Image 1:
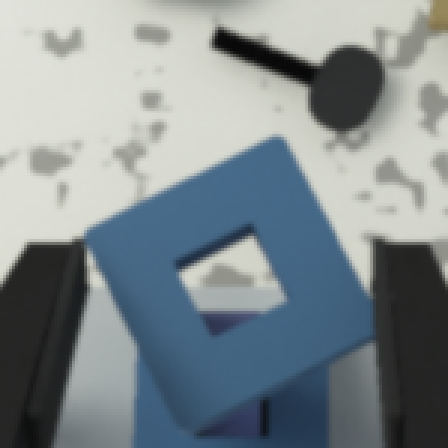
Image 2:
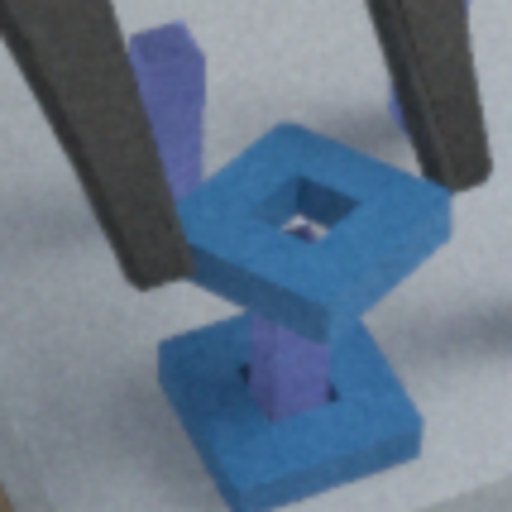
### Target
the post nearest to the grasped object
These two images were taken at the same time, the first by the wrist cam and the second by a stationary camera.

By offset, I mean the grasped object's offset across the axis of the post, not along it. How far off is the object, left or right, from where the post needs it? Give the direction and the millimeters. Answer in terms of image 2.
1.1 mm right

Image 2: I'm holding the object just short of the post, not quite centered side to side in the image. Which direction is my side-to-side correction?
Leftward.

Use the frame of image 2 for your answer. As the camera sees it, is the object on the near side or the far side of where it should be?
the near side

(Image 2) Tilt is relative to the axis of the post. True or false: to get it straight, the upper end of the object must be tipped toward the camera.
True

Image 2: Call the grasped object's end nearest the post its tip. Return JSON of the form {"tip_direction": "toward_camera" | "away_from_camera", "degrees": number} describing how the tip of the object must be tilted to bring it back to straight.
{"tip_direction": "away_from_camera", "degrees": 10}

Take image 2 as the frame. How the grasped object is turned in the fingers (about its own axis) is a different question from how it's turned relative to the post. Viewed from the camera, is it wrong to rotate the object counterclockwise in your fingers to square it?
Yes

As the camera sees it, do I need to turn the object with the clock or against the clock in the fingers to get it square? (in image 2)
with

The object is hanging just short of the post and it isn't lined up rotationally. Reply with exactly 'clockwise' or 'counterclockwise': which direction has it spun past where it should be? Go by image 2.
counterclockwise

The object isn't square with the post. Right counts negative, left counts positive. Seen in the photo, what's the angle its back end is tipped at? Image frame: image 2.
3°

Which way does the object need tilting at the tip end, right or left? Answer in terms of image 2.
Left

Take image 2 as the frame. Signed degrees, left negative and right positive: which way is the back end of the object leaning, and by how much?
-3°
